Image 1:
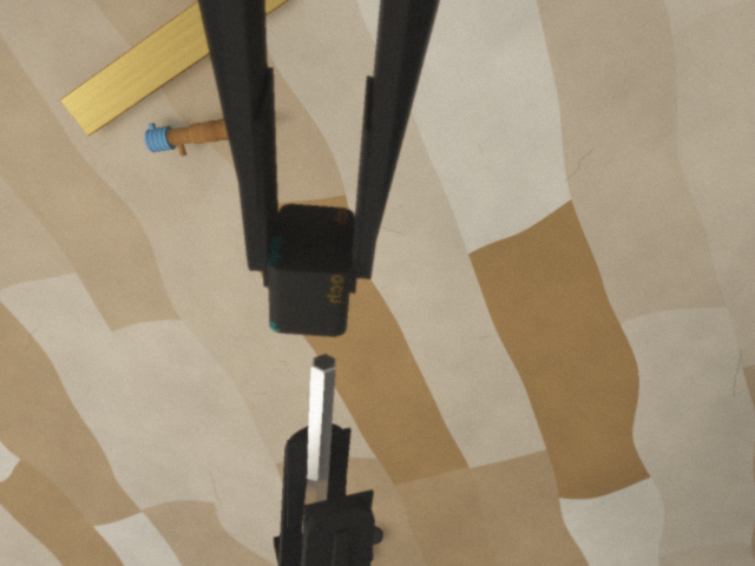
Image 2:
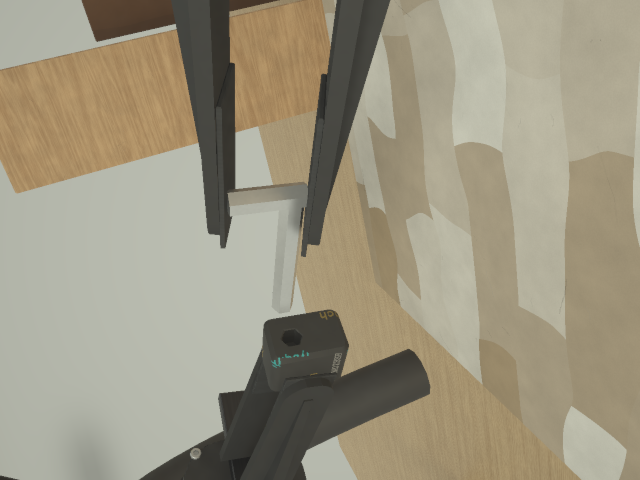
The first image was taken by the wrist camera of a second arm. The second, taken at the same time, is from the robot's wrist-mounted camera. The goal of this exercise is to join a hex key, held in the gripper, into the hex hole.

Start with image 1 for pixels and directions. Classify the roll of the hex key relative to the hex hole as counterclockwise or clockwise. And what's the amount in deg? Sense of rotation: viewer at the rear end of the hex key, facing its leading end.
0°
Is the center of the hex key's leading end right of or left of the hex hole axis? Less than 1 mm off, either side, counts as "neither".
right
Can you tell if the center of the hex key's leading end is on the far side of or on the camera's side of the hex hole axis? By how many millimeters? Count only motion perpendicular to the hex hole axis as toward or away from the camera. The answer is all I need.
camera's side, 3 mm
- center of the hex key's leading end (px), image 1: (324, 362)
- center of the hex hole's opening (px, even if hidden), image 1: (307, 316)
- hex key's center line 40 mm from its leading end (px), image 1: (318, 469)
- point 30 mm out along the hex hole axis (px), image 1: (305, 407)
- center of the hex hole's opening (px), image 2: (291, 337)
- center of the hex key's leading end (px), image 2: (282, 306)
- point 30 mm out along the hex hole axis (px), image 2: (299, 274)
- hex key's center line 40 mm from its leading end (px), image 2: (291, 206)
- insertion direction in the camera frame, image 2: [-0.11, 0.68, 0.73]
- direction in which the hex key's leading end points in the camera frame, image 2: [-0.11, 0.68, 0.73]
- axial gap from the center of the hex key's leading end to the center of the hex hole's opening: 11 mm
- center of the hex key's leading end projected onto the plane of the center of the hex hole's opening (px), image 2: (280, 327)
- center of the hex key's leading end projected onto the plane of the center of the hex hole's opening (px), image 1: (326, 325)
